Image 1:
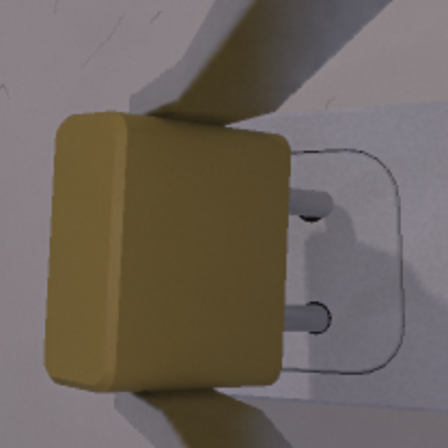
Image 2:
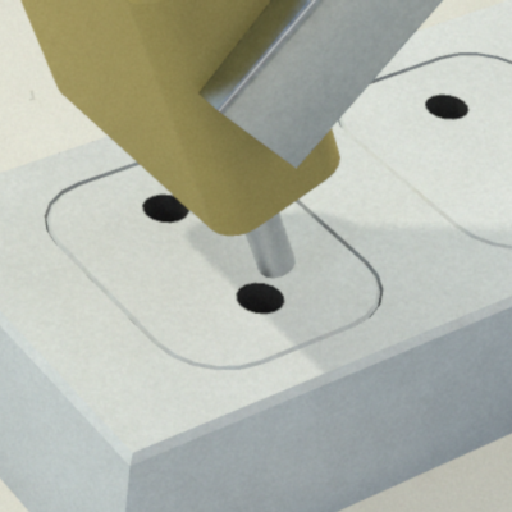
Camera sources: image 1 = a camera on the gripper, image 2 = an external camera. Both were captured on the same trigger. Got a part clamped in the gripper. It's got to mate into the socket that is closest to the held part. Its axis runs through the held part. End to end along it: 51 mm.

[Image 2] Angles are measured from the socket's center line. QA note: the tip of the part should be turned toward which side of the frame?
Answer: Left
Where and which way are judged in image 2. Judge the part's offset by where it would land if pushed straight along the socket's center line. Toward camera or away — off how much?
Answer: 2 mm away from the camera.
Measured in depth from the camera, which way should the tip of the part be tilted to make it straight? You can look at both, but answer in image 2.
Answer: Toward the camera
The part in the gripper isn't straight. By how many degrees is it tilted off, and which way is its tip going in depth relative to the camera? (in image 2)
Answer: 10°, tip away from the camera
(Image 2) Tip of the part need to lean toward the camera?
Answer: Yes
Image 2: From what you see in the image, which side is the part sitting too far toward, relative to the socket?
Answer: The right
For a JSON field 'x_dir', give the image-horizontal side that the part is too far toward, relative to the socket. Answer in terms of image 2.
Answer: right
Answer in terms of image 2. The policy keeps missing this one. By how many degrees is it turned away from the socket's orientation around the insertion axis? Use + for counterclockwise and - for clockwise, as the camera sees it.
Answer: -2°
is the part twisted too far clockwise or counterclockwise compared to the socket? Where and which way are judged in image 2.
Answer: clockwise
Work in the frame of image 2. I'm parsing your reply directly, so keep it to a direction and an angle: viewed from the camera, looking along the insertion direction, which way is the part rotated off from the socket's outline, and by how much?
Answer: clockwise 2°
